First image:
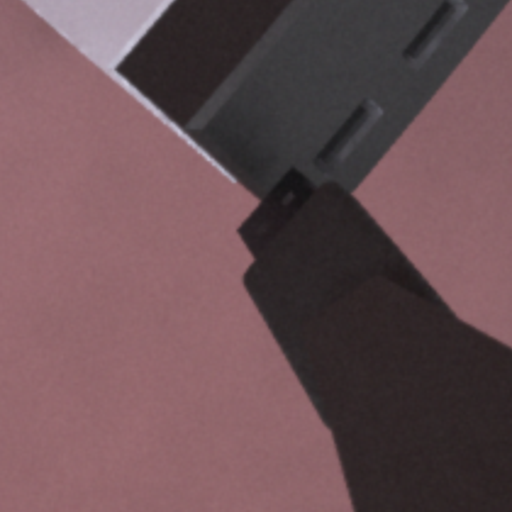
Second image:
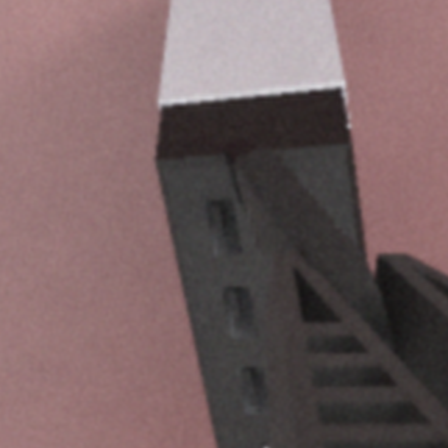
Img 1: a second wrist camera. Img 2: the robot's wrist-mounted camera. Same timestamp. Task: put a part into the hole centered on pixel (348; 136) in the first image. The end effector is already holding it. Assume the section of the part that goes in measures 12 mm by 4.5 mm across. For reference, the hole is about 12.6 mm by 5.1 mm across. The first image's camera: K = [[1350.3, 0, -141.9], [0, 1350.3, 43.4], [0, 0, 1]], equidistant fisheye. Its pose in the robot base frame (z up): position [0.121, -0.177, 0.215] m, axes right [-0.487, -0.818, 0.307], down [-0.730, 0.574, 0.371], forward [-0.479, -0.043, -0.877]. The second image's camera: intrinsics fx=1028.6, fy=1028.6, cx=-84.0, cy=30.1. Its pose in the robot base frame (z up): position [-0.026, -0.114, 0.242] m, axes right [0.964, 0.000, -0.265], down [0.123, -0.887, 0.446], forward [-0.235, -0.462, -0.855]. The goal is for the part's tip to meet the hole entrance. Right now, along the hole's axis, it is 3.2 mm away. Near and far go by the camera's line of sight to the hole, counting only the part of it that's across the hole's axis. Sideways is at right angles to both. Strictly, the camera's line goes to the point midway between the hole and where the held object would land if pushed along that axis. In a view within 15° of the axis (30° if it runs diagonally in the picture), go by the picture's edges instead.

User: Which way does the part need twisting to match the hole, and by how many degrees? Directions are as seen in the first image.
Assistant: Clockwise, 5°

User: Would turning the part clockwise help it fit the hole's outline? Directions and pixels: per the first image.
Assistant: Yes.

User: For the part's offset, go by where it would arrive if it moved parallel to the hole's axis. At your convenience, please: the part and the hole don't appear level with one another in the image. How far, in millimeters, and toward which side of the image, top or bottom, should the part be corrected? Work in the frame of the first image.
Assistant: Toward the top, 14.1 mm

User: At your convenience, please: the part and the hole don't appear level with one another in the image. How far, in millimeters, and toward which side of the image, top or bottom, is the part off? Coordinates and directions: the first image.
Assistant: Toward the bottom, 14.1 mm

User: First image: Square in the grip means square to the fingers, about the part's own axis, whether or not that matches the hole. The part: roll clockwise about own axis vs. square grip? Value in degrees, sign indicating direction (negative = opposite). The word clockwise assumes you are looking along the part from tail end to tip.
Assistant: -19

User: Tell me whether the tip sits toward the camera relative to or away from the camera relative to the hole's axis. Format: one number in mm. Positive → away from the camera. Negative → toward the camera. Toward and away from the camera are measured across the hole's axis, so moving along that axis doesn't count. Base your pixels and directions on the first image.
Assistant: -6.6

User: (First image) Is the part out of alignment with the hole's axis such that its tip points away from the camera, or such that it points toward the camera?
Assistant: Away

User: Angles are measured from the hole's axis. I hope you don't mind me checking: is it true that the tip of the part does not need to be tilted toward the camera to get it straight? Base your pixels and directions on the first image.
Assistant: No
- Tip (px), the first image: (274, 206)
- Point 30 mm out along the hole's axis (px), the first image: (482, 236)
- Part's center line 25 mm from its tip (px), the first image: (331, 285)
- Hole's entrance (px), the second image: (223, 227)
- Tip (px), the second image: (242, 169)
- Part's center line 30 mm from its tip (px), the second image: (304, 251)
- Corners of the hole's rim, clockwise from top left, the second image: (204, 200), (232, 198), (242, 254), (214, 255)
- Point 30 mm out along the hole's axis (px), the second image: (221, 341)
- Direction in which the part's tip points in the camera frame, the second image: [0.00, -0.28, 0.96]
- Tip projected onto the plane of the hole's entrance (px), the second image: (242, 159)
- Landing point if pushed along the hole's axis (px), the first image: (262, 196)
